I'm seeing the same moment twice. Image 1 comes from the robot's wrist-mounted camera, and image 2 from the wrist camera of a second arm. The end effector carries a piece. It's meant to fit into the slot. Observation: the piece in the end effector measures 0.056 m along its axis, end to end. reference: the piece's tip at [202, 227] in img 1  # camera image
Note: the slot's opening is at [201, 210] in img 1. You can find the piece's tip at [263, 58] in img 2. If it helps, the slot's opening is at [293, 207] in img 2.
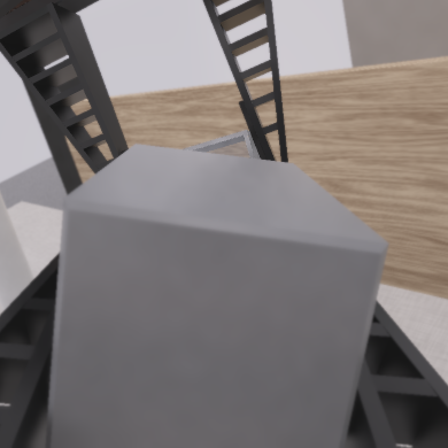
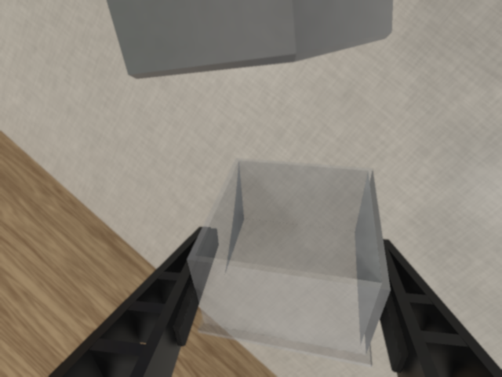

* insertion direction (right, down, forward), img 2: [0.05, 0.79, 0.61]
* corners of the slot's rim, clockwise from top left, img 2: [238, 160], [368, 170], [382, 283], [195, 255]
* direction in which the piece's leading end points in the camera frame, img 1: [0.12, -0.18, 0.98]
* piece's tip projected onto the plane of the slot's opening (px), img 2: [267, 198]
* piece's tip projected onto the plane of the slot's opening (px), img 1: [225, 211]
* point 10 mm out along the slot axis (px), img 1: [194, 213]
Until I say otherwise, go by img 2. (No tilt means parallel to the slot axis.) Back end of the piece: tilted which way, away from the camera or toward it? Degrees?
Away from the camera, 13°
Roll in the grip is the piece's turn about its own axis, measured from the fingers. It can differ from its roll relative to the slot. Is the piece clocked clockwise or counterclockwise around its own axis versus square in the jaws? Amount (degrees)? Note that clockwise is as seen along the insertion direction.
clockwise, 5°
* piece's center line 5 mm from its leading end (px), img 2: [259, 29]
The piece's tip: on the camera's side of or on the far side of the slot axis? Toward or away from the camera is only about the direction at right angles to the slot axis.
far side
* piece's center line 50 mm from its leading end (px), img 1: [200, 341]
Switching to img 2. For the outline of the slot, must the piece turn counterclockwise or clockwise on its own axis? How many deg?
counterclockwise, 24°
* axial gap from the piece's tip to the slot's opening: 34.3 mm
